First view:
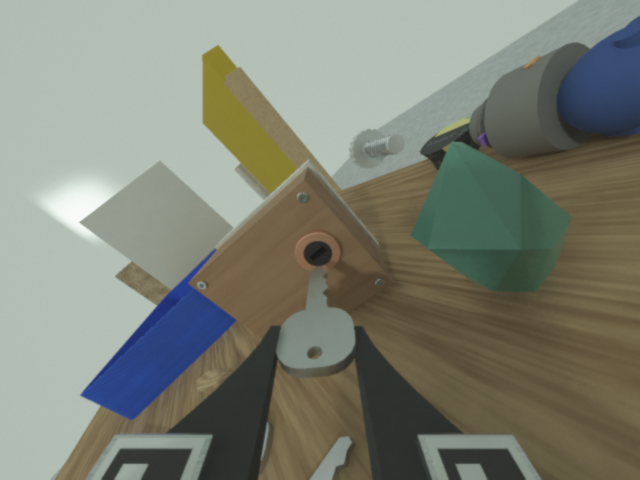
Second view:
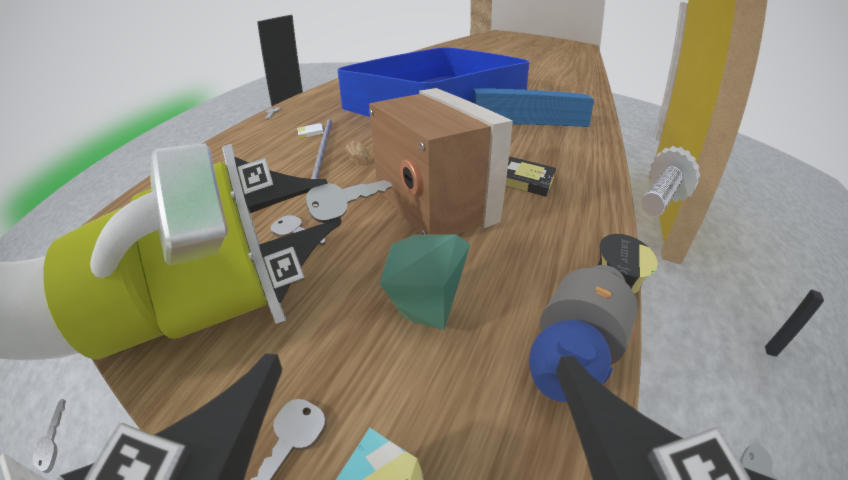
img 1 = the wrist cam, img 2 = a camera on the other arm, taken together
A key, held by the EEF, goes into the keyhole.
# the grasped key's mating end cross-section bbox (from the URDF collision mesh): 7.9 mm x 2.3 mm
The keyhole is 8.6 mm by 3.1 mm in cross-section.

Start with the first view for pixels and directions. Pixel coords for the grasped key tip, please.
(320, 268)
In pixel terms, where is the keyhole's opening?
(317, 253)
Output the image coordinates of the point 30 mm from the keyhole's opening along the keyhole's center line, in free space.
(317, 292)
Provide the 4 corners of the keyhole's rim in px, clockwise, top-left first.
(309, 256), (322, 246), (326, 250), (313, 261)
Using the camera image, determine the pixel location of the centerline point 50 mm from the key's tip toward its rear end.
(315, 371)
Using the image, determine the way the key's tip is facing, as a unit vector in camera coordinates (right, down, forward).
[0.02, -0.39, 0.92]
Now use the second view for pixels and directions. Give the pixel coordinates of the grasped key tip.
(391, 185)
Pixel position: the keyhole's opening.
(408, 178)
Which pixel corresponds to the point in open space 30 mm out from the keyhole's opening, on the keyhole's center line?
(361, 192)
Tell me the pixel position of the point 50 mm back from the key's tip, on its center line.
(308, 207)
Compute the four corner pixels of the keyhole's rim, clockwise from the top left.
(404, 172), (411, 178), (411, 183), (405, 177)
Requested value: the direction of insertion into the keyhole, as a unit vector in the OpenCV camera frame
[0.87, -0.33, 0.38]
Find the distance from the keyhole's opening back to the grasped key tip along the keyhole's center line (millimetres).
11 mm
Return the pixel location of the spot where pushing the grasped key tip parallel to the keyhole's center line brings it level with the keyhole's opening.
(408, 180)
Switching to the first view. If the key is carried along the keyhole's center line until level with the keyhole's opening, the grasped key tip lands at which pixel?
(319, 255)
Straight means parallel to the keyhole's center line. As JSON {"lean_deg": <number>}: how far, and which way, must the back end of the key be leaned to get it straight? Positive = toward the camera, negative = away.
{"lean_deg": -2}
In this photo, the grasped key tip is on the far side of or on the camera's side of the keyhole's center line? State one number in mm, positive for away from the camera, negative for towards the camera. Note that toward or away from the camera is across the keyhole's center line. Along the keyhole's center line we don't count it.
1
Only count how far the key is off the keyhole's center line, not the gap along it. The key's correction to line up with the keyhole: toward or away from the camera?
Toward
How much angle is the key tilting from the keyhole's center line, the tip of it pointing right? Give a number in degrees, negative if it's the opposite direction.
2
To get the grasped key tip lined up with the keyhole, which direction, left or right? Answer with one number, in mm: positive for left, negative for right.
1
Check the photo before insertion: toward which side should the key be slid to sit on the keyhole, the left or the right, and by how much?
The left, 1 mm
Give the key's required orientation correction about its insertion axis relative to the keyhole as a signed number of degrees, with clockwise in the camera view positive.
-31°
